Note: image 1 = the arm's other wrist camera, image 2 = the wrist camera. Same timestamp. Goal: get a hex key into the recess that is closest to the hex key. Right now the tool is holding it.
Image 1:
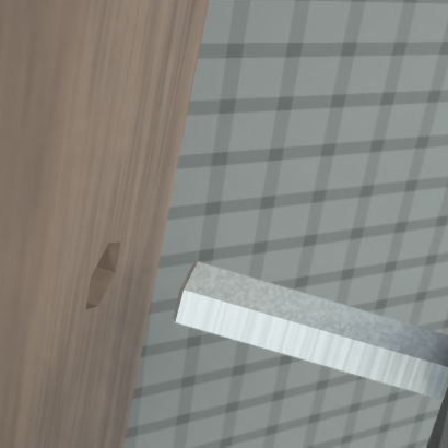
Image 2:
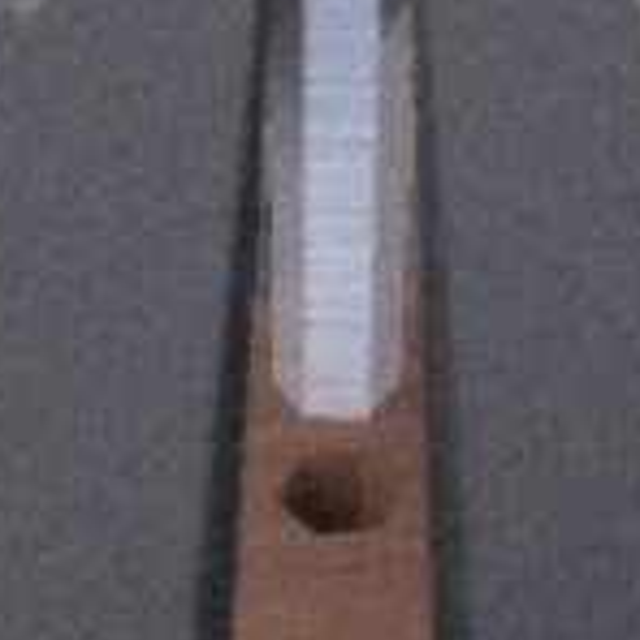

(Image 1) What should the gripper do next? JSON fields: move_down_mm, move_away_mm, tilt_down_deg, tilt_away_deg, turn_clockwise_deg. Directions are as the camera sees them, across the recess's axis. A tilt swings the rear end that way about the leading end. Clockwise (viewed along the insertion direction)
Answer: {"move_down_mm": 0.7, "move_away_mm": -0.8, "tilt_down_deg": 0, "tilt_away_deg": 0, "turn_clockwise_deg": -10}
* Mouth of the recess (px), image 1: [103, 275]
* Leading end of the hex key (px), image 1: [185, 292]
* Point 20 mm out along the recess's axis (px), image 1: [289, 329]
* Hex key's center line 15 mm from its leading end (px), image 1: [322, 332]
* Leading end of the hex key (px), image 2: [336, 386]
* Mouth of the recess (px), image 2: [339, 492]
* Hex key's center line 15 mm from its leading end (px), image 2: [339, 193]
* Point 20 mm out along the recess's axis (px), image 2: [343, 250]
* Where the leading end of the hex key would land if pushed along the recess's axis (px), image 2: [335, 481]
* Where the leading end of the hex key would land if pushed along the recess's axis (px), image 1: [107, 269]
